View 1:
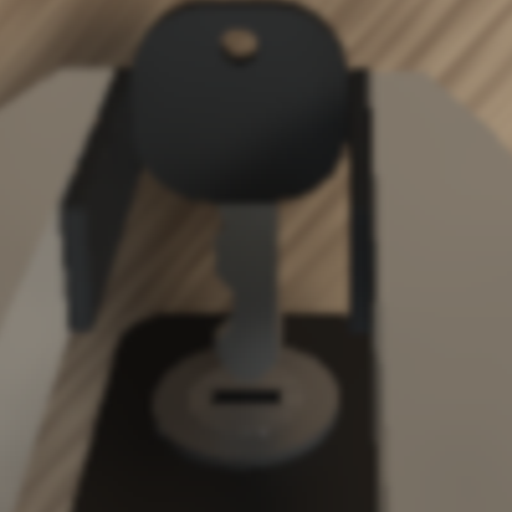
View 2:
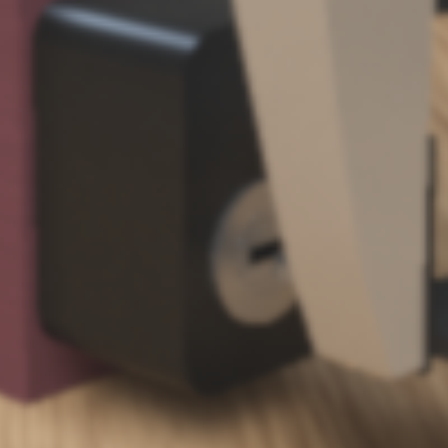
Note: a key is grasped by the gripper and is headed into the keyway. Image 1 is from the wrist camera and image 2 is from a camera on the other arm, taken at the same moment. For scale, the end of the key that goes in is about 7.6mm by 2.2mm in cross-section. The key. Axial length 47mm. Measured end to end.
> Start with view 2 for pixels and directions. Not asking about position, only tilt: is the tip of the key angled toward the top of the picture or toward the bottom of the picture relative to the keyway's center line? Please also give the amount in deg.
0°
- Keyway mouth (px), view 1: (246, 397)
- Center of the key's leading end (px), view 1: (248, 375)
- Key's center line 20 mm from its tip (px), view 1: (244, 225)
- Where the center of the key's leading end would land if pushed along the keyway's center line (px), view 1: (249, 393)
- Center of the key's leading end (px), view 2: (279, 260)
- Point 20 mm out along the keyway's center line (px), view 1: (242, 248)
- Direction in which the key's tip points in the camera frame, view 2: [-0.72, -0.13, 0.68]
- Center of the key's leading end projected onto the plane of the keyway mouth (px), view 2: (267, 256)
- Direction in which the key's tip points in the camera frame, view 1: [-0.01, 0.94, 0.35]
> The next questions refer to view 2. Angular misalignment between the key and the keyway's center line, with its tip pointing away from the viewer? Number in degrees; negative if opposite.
0
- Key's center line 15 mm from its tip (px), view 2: (358, 284)
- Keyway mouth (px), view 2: (268, 250)
